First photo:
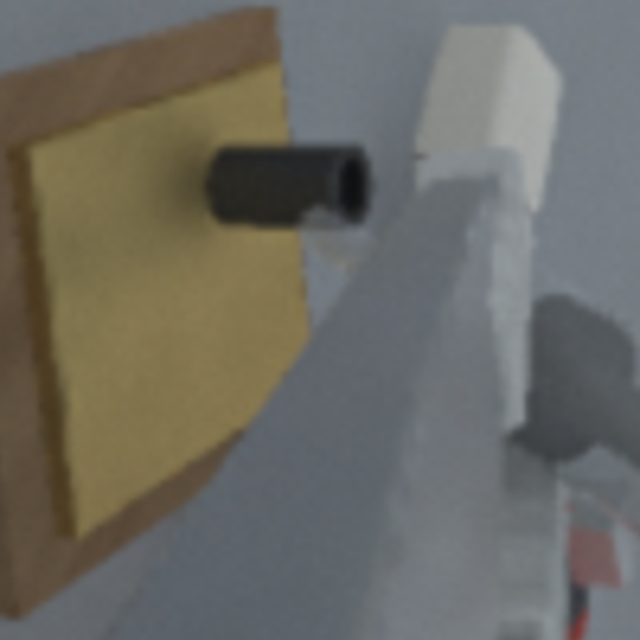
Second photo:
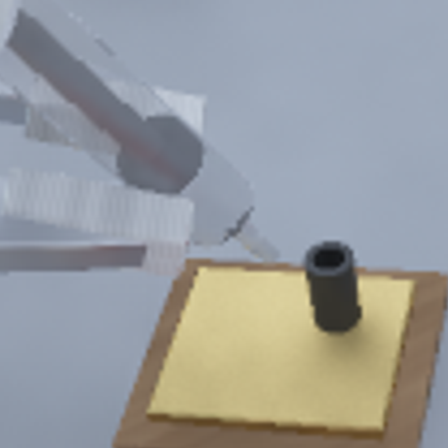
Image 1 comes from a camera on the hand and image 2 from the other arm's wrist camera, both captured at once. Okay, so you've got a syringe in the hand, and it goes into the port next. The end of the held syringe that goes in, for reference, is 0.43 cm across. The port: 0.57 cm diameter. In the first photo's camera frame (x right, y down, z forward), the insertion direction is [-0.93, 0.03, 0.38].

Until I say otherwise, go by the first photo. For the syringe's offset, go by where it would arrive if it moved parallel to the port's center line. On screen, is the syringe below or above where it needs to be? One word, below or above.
below

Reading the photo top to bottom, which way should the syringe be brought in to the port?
Toward the top

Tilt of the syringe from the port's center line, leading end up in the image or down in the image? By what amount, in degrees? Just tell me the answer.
up, 21°

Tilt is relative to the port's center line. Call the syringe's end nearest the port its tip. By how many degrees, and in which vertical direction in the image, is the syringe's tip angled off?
21° up

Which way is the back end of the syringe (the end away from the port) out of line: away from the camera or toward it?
Toward it

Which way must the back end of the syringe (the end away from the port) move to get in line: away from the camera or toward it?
Away from the camera

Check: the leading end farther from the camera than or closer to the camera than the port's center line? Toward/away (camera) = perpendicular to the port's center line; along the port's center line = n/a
closer

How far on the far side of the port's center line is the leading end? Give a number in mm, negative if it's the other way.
-8.9

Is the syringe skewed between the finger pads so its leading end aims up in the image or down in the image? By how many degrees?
up, 10°
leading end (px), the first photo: (313, 225)
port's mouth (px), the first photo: (352, 186)
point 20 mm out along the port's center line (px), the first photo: (536, 188)
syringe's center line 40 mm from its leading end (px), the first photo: (620, 416)
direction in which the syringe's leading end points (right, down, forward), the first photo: [-0.71, -0.30, 0.64]
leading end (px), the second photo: (272, 256)
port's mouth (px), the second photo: (328, 258)
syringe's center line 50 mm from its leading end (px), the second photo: (93, 98)
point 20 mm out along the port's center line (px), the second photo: (315, 169)
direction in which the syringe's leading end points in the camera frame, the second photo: [0.45, 0.43, 0.78]
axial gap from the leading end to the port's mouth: 1.0 mm
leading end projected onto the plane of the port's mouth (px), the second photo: (273, 260)
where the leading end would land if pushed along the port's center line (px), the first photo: (304, 225)

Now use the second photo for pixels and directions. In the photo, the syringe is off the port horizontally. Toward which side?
The left side

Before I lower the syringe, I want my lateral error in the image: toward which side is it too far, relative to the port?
The left.
